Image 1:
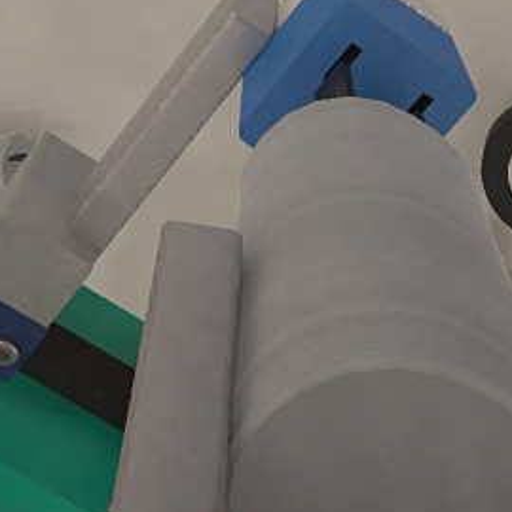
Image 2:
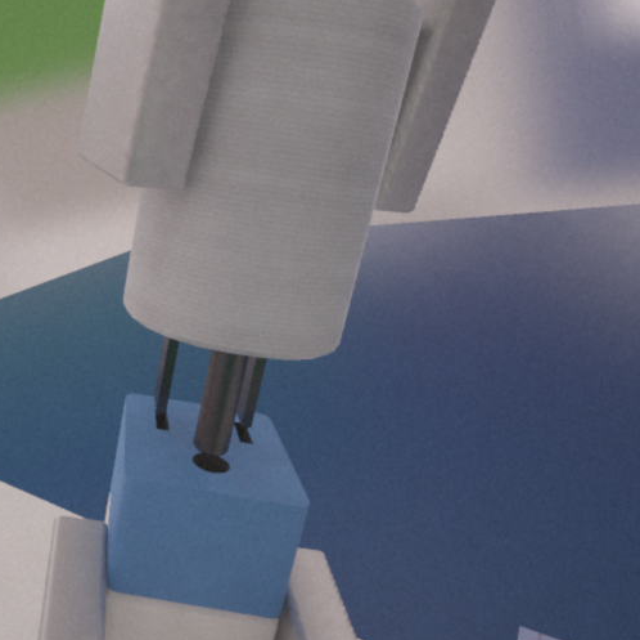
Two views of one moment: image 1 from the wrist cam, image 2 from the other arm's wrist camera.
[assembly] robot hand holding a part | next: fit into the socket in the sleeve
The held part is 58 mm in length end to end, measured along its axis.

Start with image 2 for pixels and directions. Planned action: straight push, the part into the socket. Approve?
Not yet. Shift the part 0.6 mm right and 1.7 mm farther from the camera. Then guide it straight in.
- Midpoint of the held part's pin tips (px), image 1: x=346, y=129
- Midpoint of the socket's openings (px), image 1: x=356, y=114
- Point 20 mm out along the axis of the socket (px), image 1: x=370, y=198
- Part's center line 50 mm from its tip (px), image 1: x=389, y=429
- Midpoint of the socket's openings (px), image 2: x=206, y=442
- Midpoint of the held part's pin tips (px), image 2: x=204, y=428
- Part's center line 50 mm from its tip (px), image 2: x=279, y=66
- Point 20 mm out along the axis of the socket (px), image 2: x=232, y=314
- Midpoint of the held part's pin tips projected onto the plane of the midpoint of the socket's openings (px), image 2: x=200, y=446
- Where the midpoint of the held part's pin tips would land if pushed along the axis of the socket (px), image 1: x=344, y=119
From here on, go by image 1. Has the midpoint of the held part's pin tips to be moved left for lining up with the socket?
No
